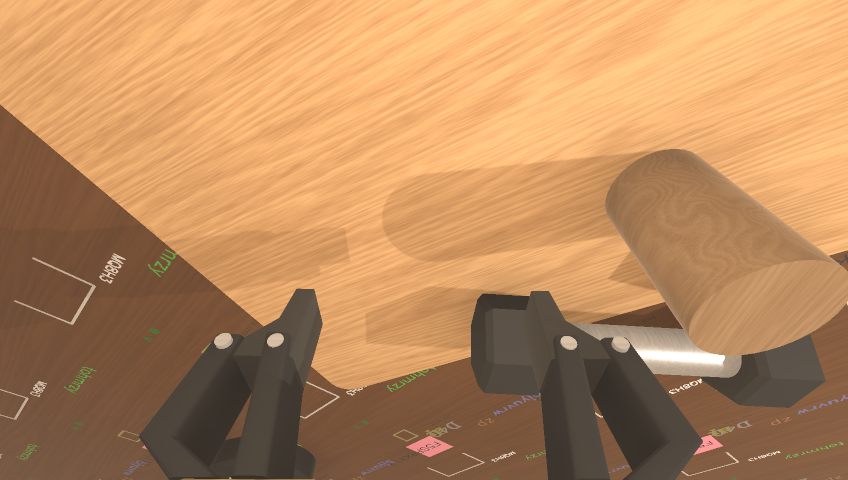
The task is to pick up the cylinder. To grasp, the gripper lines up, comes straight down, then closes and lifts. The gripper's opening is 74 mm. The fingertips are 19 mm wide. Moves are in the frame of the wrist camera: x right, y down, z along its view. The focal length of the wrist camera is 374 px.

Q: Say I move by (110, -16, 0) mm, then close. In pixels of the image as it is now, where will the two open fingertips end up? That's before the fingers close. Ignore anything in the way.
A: (628, 263) and (836, 265)

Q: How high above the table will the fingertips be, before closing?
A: 43 mm

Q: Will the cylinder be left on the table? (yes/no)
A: no
